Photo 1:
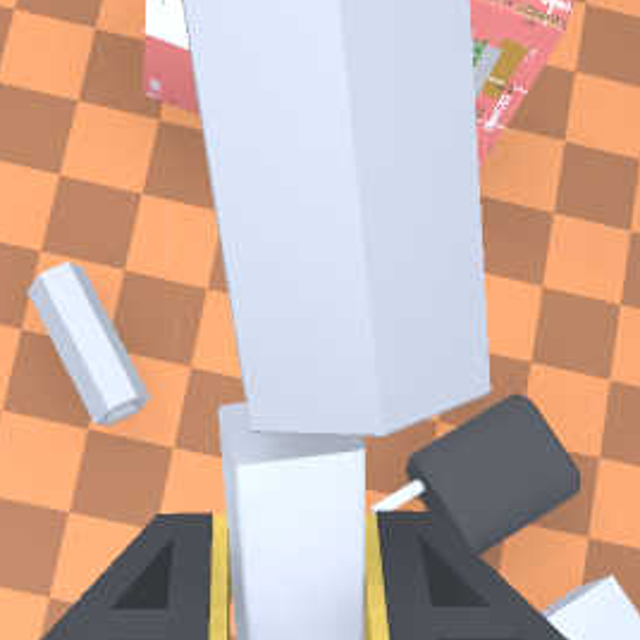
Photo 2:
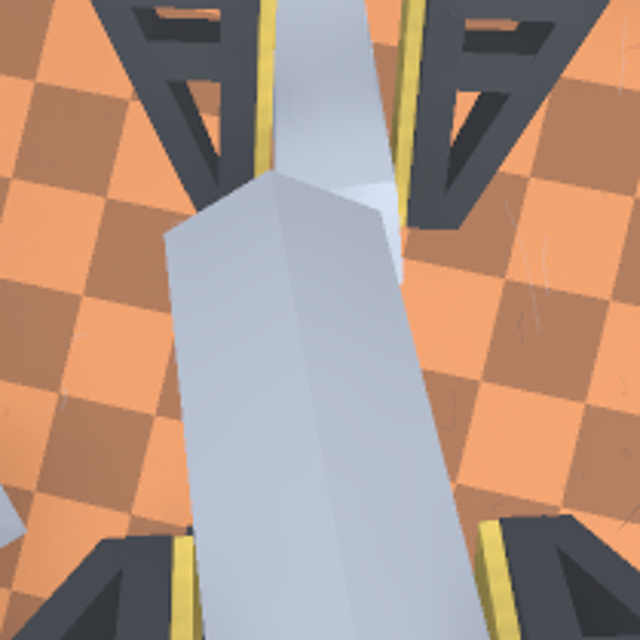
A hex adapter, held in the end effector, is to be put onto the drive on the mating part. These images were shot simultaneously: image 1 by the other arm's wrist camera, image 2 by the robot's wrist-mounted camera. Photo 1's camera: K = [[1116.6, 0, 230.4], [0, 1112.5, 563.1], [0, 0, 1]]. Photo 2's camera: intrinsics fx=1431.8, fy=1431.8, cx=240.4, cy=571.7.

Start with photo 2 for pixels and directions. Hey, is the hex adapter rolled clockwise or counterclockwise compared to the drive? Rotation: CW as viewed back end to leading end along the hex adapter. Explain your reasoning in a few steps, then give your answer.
Across its leading end, its midline runs from (169, 280) to (378, 258)
Matched to the drive, that would run from (170, 286) to (378, 251)
So it's rolled about 4° clockwise
Answer: clockwise

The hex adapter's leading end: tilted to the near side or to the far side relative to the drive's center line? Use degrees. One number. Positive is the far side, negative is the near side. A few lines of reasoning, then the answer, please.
If it were straight, the hex adapter would be seen about 31° from end-on
It's seen about 40° from end-on
Its back end leans 40 - 31 = 9° to the far side, so its leading end points to the near side
Answer: -9

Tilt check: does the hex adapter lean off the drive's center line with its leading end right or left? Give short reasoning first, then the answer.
Leading end at (274, 269)
30 mm back along its center line: (323, 556)
If it were straight, that would be at (283, 513)
The difference has a component of 35.8 px right
At about 15.17 px/mm, that's 35.8 / 15.17 = 2.4 mm
Its back end leans asin(2.4 / 30) = 5° that way, so its leading end points left
Answer: left

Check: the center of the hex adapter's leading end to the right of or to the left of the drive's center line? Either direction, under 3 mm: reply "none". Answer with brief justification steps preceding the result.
Leading end at (274, 269), drive at (341, 242)
Gap along the axis ≈ 1.6 mm
Pushed straight on, it lands at (273, 259)
Its miss has a component of 68.6 px left
Scale that way ≈ 12.43 px/mm
Offset = 68.6 / 12.43 = 5.5 mm
Answer: left

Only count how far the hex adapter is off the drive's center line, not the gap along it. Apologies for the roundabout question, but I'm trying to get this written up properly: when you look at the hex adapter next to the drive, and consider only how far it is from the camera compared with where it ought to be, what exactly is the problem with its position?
It's too far from the camera
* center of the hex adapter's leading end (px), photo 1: (360, 393)
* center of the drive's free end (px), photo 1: (289, 426)
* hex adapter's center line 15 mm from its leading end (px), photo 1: (337, 184)
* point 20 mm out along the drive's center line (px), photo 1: (278, 148)
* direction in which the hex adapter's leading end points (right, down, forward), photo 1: [0.16, 0.88, 0.45]
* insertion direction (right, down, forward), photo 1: [0.06, 0.82, 0.58]
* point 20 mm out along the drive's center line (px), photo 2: (356, 388)
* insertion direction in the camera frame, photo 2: [0.00, -0.68, 0.73]
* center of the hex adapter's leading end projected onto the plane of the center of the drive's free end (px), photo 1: (360, 412)

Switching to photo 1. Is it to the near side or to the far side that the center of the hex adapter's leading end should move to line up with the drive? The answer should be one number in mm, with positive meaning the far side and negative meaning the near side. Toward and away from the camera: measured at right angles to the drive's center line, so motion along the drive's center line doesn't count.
-1.9

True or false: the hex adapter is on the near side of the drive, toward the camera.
False

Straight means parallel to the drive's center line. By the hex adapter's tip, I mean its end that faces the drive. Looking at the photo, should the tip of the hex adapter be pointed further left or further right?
It should be pointed further left.

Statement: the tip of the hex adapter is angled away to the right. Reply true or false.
true
